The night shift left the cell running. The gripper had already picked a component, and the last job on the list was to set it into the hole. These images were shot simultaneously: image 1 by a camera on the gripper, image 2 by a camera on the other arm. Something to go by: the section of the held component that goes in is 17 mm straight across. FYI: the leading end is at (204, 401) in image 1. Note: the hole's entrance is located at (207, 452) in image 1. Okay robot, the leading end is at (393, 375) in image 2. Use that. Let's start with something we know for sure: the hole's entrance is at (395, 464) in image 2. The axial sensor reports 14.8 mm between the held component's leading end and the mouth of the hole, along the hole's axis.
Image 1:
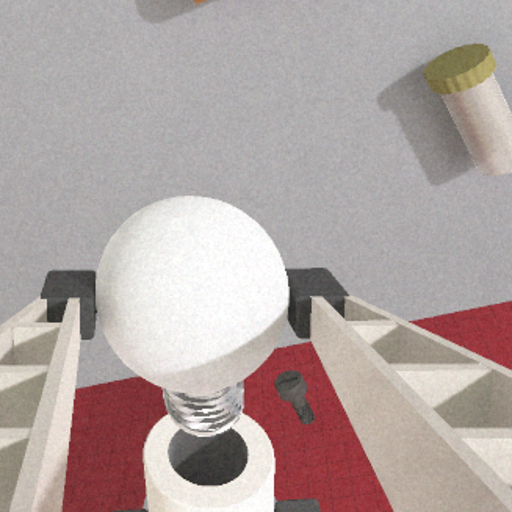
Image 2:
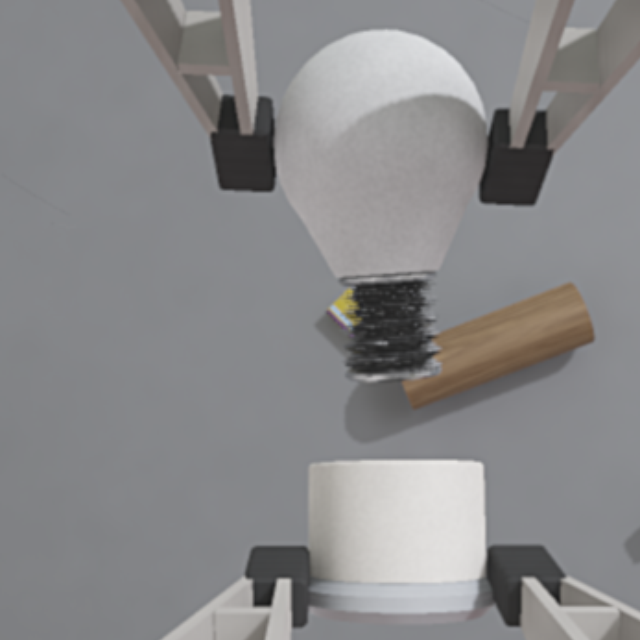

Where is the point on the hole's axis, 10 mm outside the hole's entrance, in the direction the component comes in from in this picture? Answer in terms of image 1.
(206, 418)
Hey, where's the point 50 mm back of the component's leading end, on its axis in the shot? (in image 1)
(184, 246)
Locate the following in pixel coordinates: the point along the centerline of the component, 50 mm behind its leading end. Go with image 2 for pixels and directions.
(375, 65)
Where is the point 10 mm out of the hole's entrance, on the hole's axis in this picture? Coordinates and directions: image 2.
(394, 404)
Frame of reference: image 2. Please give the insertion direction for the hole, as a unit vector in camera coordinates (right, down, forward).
[0.00, 0.99, -0.11]
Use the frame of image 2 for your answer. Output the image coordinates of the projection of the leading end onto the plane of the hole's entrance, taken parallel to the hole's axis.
(394, 464)
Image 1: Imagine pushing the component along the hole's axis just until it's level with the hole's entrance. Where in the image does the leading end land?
(206, 450)
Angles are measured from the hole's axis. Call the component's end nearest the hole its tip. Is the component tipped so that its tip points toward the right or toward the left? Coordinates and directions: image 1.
Its tip points toward the right.
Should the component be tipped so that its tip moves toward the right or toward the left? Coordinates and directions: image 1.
Its tip should move toward the left.
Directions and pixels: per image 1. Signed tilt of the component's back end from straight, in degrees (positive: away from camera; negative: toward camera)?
-15.0°
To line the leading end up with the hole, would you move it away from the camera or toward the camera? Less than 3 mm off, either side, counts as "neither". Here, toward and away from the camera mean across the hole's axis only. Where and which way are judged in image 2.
neither
